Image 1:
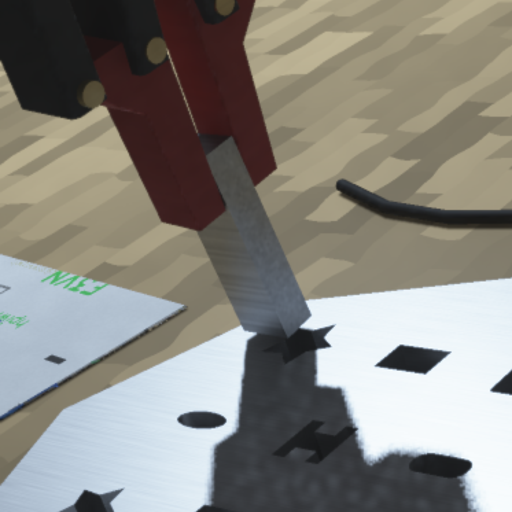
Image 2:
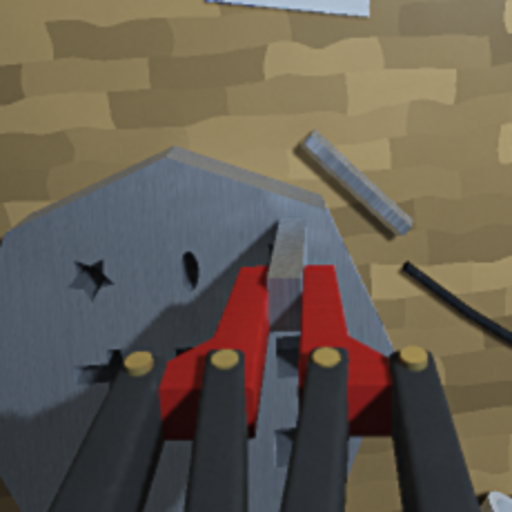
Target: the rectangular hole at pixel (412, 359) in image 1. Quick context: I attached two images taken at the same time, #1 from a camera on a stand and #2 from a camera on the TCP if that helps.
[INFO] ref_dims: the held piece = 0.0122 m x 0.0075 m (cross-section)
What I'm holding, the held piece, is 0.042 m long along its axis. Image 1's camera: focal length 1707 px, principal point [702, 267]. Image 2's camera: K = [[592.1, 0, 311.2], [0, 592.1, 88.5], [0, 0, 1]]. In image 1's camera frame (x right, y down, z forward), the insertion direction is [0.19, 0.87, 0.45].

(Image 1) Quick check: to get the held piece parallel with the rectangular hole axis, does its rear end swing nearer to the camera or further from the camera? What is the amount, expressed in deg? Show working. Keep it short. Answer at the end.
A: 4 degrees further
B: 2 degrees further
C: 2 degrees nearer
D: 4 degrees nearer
Tip at [278, 323]
20 mm back along its center line: [239, 240]
If it were straight, that would be at [247, 235]
The difference has a component of 2.7 px nearer to the camera
At about 1.94 px/mm, that's 2.7 / 1.94 = 1.4 mm
Its rear end leans asin(1.4 / 20) = 4° that way, so its tip points further from the camera
=> A
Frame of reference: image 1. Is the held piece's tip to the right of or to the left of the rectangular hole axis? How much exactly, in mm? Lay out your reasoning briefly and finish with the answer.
Tip at [278, 323], rectangular hole at [412, 359]
Gap along the axis ≈ 1.8 mm
Pushed straight in, it lands at [280, 331]
Its miss has a component of 116.1 px to the left
Scale that way ≈ 5.28 px/mm
Offset = 116.1 / 5.28 = 22.0 mm
=> 22.0 mm left
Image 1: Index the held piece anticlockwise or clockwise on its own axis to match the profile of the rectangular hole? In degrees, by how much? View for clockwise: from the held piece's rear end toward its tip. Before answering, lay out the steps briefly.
Across its tip, its midline runs from [265, 334] to [290, 312]
Matched to the rectangular hole, that would run from [266, 334] to [290, 312]
So it's rolled about 1° clockwise
=> 1 degree anticlockwise
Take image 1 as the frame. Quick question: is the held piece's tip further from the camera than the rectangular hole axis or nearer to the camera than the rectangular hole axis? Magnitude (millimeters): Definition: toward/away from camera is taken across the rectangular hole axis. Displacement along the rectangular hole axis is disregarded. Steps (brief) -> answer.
Image 1: tip at [278, 323], rectangular hole at [412, 359]
Image 2: tip at [293, 238], rectangular hole at [290, 356]
Let g be the gap along the axis, d the offset away from image 1's camera, and s the offset to the right in image 1
s ≈ -22.0 mm
In image 1 it looks 14.8 mm out along the axis: 0.89 g + 0.46 d + 0.02 s = 14.8
In image 2 it looks -30.8 mm out along the axis: 0.5 g - 0.63 d + 0.6 s = -30.8
Solving: g = 1.9 mm, d = 29.4 mm
=> 29.4 mm further
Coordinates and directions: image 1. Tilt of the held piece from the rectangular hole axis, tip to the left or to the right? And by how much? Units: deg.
5 degrees right
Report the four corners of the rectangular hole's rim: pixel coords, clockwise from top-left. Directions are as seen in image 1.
[373, 366], [400, 344], [452, 351], [425, 374]
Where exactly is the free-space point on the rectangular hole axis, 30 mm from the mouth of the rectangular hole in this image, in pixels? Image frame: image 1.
[368, 217]
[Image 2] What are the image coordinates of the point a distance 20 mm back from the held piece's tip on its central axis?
[290, 265]
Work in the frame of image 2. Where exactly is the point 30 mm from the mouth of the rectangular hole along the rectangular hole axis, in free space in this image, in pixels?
[296, 422]
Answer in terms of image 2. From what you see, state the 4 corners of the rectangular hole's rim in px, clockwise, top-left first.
[275, 337], [302, 334], [304, 376], [277, 378]
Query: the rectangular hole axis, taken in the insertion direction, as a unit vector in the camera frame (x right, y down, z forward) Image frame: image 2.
[-0.09, -0.09, 0.99]
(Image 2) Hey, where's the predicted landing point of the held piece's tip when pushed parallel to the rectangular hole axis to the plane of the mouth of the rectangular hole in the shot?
[293, 236]
